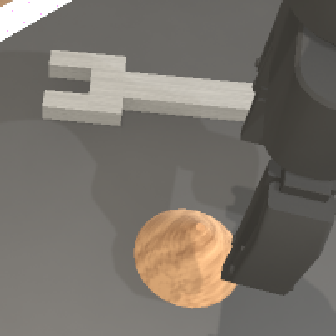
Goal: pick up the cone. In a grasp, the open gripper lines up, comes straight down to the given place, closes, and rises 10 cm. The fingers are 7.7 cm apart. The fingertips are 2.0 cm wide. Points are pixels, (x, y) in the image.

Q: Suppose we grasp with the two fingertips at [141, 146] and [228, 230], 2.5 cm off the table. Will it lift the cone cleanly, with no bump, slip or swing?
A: No.
